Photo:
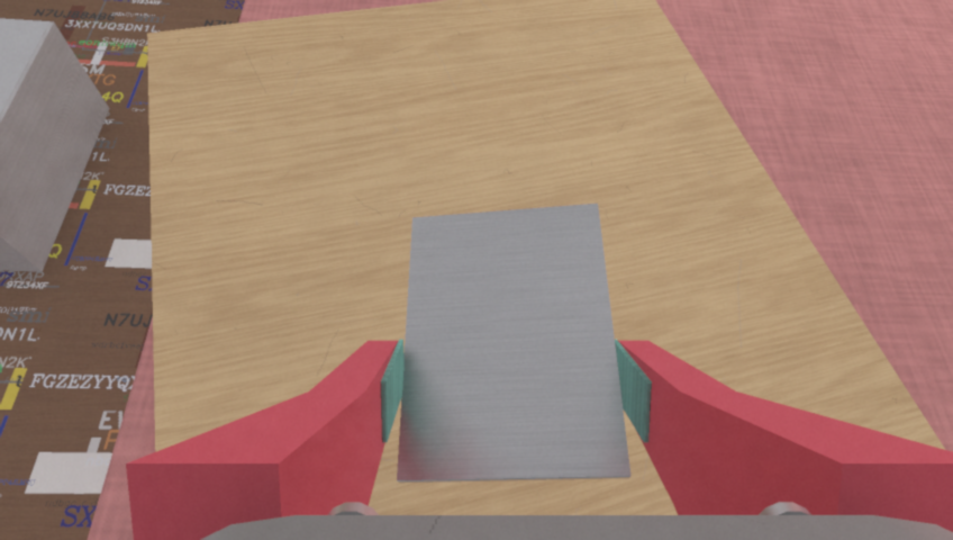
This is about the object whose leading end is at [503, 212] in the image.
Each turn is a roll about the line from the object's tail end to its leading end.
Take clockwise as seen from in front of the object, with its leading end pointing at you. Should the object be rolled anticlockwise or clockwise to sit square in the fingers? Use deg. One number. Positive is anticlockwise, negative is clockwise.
8
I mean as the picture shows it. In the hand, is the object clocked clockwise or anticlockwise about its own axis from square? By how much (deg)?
Anticlockwise, 8 degrees
